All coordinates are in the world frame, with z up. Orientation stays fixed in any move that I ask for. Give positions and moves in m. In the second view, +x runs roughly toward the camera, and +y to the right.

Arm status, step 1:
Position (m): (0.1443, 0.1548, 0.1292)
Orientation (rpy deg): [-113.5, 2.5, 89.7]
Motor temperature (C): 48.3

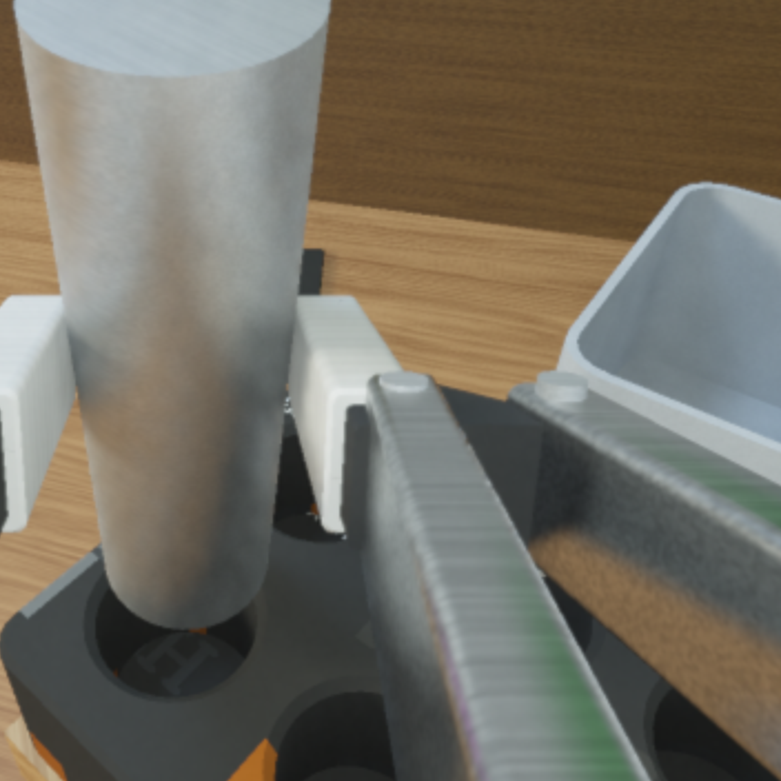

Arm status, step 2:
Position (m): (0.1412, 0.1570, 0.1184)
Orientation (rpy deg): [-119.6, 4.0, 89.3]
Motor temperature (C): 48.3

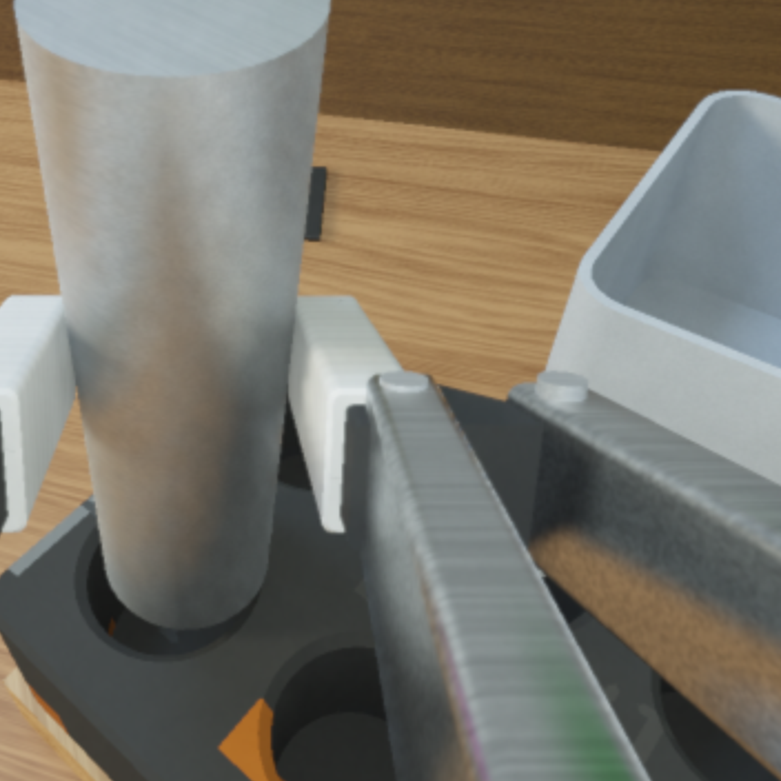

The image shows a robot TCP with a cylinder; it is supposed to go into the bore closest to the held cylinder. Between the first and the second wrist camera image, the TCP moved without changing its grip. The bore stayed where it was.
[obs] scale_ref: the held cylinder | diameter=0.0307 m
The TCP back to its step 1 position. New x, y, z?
(0.1443, 0.1548, 0.1292)

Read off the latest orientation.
[-119.6, 4.0, 89.3]
